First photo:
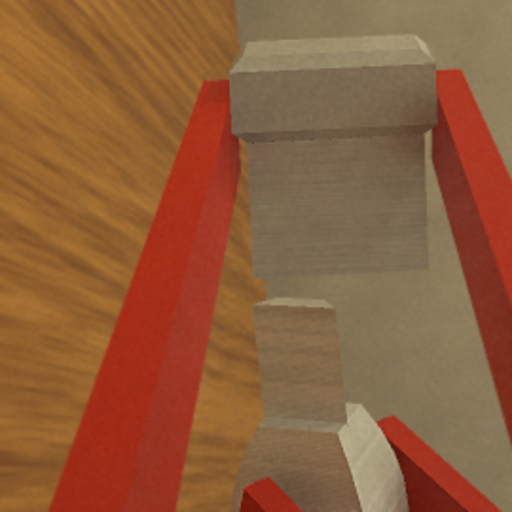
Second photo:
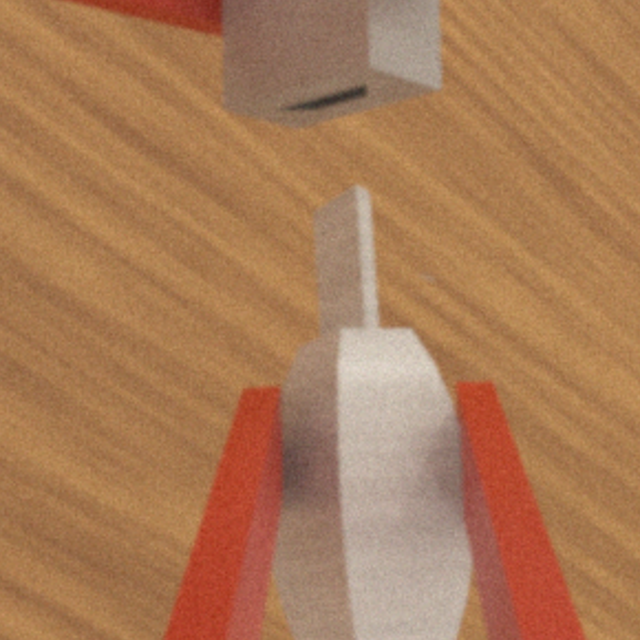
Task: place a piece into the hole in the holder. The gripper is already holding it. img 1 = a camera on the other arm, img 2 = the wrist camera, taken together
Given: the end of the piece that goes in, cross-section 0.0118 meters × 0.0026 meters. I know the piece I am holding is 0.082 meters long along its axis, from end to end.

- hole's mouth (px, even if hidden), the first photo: [340, 259]
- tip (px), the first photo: [297, 302]
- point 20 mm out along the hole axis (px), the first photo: [347, 415]
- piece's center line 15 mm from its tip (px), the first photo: [309, 412]
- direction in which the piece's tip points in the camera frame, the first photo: [-0.09, -0.99, -0.11]
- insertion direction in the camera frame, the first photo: [-0.04, -0.99, -0.10]
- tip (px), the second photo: [344, 199]
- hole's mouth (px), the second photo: [330, 100]
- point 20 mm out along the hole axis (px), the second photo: [333, 291]
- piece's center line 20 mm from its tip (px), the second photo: [356, 381]
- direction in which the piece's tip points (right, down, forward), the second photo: [-0.07, -0.97, 0.22]
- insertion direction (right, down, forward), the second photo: [-0.03, -0.98, 0.19]
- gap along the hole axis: 8.2 mm
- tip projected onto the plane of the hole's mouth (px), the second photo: [343, 126]
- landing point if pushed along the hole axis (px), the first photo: [294, 240]

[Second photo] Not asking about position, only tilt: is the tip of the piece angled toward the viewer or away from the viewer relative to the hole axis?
away

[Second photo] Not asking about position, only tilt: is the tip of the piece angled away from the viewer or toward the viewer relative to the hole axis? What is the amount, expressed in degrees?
2° away

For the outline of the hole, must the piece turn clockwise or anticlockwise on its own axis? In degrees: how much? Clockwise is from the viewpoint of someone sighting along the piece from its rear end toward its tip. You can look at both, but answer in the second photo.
23° clockwise

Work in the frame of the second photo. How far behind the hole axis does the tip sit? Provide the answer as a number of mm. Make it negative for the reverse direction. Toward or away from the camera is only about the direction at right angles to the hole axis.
+9.9

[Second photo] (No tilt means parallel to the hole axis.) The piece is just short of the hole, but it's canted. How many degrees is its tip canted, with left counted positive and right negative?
+3°

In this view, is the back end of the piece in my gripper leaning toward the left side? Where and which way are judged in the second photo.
No

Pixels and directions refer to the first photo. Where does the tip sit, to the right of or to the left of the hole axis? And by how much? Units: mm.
5.6 mm left

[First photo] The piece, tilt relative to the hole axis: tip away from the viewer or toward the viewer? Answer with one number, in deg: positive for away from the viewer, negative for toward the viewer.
0
